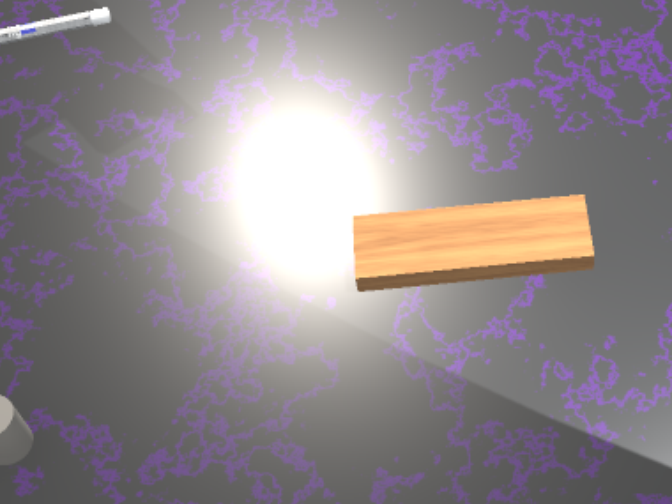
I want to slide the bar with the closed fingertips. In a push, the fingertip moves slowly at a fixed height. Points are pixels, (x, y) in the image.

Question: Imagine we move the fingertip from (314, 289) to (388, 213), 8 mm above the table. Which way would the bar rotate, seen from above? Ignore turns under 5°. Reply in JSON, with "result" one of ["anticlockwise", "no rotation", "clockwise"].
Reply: {"result": "clockwise"}
